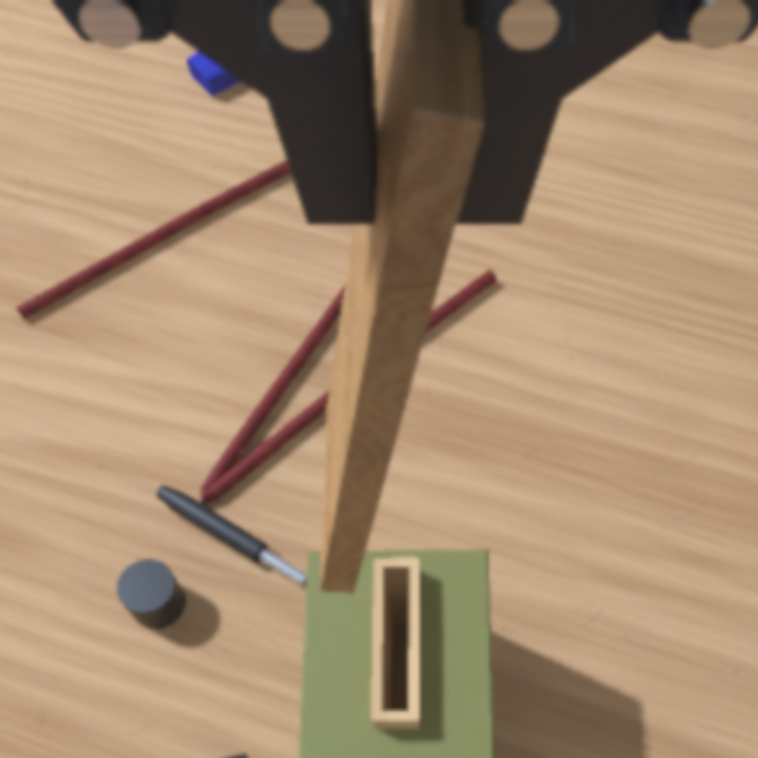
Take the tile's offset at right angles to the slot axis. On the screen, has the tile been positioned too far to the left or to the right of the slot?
It has been positioned too far to the left.

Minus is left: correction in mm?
6 mm

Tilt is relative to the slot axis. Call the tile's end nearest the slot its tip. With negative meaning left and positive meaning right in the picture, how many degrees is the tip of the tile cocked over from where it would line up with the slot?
-11°

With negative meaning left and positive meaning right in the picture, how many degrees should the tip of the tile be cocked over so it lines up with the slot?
11°

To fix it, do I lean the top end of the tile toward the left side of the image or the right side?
Left side

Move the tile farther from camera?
No
